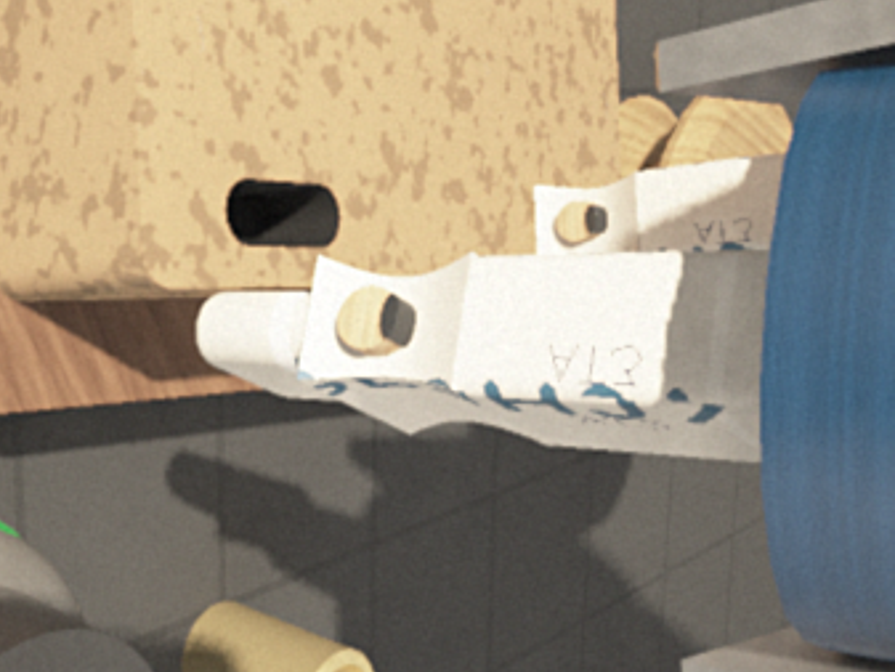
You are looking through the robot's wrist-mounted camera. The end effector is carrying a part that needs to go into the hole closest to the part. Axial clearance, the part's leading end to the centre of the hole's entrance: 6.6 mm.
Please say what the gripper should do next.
Swing the part's rear end 3.4° up in the image and 7.4° toward the camera, pivoting on its tip. Turn it 18.1° counterclockwise, as seen from its rear end. Move the part 16 mm up in the image and 16 mm away from the camera. Then slide it straight in.
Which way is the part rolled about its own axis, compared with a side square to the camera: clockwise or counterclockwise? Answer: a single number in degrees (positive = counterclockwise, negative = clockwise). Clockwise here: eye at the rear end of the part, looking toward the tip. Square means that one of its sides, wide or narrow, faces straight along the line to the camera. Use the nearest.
-14.6
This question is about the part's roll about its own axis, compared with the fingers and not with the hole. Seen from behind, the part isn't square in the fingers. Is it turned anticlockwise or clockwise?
clockwise
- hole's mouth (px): [285, 214]
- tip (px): [250, 346]
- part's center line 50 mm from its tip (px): [706, 362]
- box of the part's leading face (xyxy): [197, 296, 298, 393]
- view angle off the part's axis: 55.6°
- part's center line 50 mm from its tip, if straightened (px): [679, 336]
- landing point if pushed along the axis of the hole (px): [211, 347]
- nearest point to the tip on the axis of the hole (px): [324, 208]
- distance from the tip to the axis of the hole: 23 mm
